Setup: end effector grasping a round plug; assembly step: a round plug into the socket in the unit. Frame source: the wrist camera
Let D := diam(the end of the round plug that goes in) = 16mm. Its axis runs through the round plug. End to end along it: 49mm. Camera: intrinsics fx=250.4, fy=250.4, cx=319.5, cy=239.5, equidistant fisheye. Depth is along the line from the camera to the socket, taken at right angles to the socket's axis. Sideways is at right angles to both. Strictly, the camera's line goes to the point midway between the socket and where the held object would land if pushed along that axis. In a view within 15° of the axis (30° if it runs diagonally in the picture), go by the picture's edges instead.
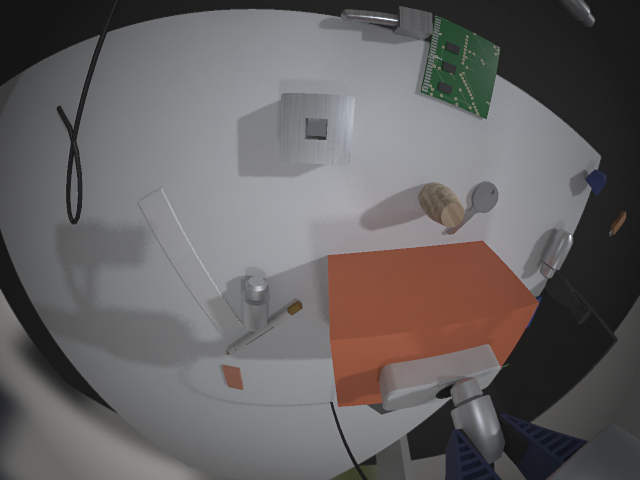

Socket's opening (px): (451, 390)
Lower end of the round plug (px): (462, 381)
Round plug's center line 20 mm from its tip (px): (473, 414)
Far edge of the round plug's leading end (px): (462, 383)
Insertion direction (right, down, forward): [0.01, -0.48, 0.88]
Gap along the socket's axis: 1.1 mm
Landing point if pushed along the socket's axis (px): (461, 380)
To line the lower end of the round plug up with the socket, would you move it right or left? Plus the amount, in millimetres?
7.2 mm left
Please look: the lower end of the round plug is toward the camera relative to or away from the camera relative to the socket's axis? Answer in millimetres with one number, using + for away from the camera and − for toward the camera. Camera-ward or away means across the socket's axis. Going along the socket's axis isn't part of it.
-9.1
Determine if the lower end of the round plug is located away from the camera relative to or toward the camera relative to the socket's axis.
Toward
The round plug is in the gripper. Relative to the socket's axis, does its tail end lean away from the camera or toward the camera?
Away
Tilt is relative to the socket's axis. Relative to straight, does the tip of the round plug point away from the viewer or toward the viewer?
toward
